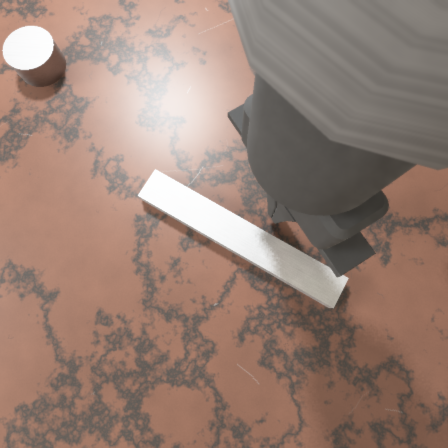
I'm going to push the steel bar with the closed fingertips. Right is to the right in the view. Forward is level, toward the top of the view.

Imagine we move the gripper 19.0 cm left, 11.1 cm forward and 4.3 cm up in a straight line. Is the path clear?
Yes
